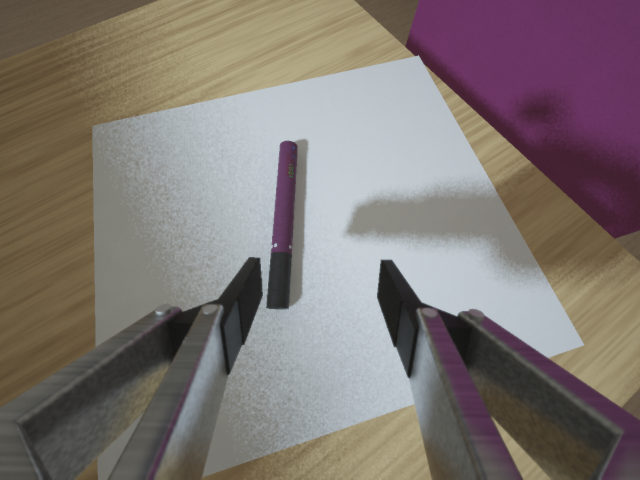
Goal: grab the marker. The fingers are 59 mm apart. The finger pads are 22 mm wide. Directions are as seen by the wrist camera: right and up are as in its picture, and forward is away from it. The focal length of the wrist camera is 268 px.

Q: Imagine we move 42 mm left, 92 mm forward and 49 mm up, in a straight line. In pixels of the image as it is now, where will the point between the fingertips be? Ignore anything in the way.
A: (270, 204)

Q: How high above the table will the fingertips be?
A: 1 mm

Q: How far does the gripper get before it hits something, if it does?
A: About 105 mm

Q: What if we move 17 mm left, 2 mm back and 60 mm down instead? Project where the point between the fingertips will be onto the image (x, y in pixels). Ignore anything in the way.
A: (286, 398)

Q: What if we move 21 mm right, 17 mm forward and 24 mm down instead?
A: (357, 315)

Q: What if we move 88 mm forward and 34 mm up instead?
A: (320, 222)

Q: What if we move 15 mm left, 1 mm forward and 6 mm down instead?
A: (291, 288)

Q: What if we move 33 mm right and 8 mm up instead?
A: (384, 262)

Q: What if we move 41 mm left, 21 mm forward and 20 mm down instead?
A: (250, 306)

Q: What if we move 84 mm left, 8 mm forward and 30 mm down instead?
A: (163, 331)

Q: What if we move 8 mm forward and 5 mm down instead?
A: (320, 285)
